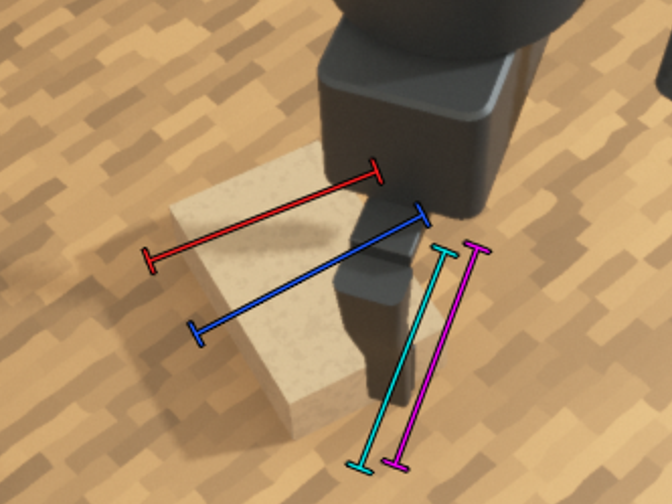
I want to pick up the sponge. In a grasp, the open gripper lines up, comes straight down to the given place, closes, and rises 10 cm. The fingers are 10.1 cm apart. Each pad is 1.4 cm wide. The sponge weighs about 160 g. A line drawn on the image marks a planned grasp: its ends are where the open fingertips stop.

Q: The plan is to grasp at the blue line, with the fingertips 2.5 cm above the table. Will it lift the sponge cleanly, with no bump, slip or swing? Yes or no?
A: Yes
